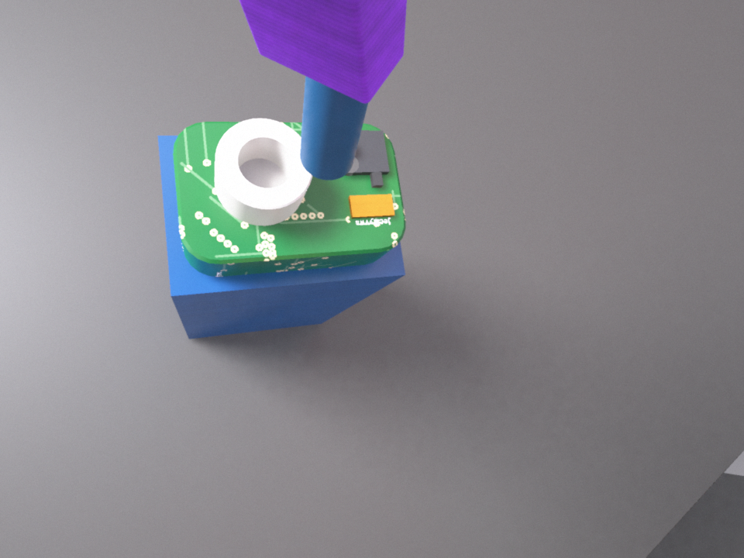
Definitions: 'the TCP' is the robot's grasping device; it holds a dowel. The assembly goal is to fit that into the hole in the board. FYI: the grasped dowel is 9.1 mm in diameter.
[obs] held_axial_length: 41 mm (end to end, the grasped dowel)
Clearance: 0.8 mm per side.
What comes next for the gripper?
Tilt the dowel's top 9 degrees to the right and 6 degrees nearer to the camera, pivoting on its tip. Move the dowel 10 mm to the left and 2 mm further from the camera. Then slide it straight in.
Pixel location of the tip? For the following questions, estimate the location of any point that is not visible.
(326,156)
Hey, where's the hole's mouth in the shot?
(265,162)
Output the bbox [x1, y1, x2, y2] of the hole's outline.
[237, 137, 293, 188]
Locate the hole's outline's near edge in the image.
(256,186)
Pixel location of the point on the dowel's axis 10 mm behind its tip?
(333,119)
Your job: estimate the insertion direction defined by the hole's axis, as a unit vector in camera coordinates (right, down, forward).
[-0.29, 0.20, 0.94]
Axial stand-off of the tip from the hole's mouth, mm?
16 mm
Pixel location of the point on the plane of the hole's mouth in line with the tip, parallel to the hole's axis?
(309,191)
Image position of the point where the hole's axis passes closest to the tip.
(275,122)
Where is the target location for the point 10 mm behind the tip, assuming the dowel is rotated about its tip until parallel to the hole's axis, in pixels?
(341,128)
